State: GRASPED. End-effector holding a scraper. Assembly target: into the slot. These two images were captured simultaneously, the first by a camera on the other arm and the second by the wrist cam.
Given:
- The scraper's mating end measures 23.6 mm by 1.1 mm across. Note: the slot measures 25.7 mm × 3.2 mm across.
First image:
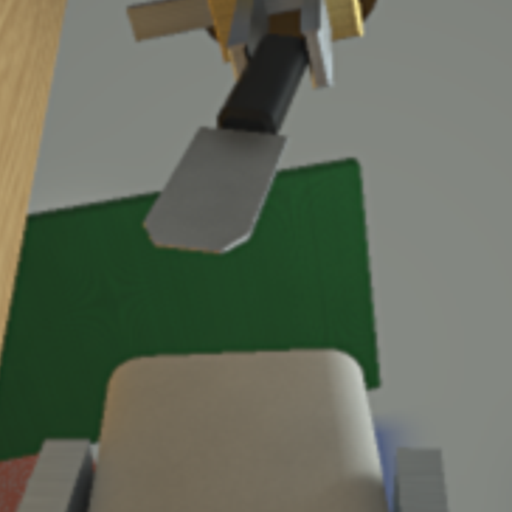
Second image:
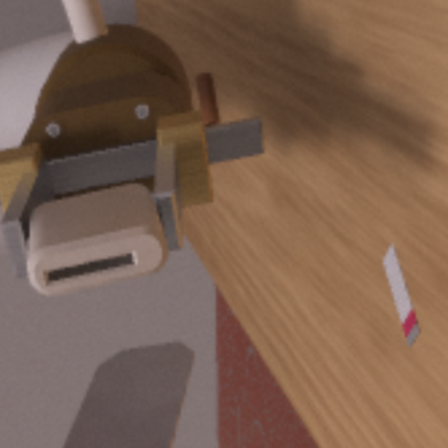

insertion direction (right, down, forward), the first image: [0.09, 0.58, -0.81]
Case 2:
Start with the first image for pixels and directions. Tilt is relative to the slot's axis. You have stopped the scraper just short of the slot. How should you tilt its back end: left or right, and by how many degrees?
Left, 13°
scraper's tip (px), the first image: (187, 248)
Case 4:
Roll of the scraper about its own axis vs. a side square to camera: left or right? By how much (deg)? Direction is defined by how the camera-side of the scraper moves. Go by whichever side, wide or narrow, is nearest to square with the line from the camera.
left, 24 degrees
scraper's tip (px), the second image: (150, 346)
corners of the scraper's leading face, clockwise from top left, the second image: (122, 349), (179, 341), (179, 343), (122, 351)
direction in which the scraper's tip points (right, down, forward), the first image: [-0.14, 0.61, -0.78]
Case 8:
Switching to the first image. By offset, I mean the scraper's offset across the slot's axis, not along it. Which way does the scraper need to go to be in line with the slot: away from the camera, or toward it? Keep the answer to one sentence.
It needs to go toward the camera.
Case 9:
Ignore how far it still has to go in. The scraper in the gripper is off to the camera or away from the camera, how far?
Away from the camera, 4 mm.
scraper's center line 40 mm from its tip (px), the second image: (122, 427)
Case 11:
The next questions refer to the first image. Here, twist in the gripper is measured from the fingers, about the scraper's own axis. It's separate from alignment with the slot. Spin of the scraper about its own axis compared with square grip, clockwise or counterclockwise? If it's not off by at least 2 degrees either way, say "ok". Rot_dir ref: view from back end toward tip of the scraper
counterclockwise
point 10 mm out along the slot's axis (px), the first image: (250, 352)
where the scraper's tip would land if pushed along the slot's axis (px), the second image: (134, 268)
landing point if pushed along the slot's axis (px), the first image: (178, 403)
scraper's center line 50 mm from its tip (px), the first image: (237, 146)
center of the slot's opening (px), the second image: (90, 268)
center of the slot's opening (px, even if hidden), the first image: (251, 386)
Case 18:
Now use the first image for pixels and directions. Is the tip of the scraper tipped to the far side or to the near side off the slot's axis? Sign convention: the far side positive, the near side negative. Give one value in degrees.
+3
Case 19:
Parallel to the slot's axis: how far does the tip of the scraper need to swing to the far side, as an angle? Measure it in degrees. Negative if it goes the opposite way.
-3
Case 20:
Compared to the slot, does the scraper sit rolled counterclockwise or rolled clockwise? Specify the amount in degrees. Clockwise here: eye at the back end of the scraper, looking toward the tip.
counterclockwise, 2 degrees
